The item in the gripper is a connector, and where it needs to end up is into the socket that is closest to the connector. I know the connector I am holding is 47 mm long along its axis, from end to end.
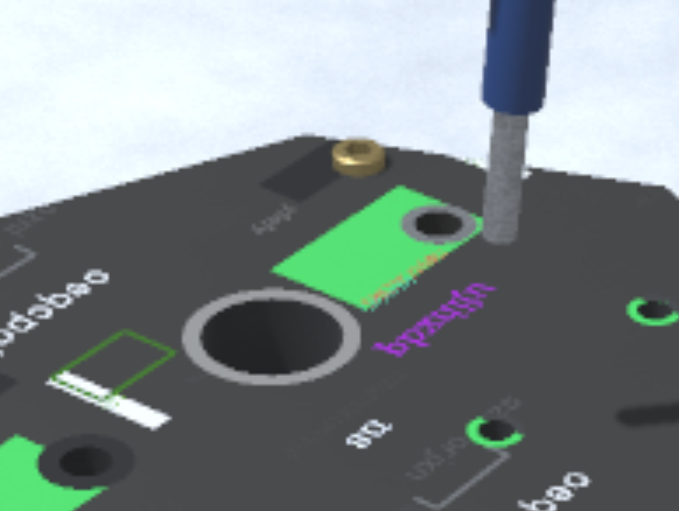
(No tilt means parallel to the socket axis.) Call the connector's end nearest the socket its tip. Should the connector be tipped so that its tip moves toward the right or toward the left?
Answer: Its tip should move toward the right.
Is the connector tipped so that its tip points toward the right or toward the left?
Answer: Its tip points toward the left.
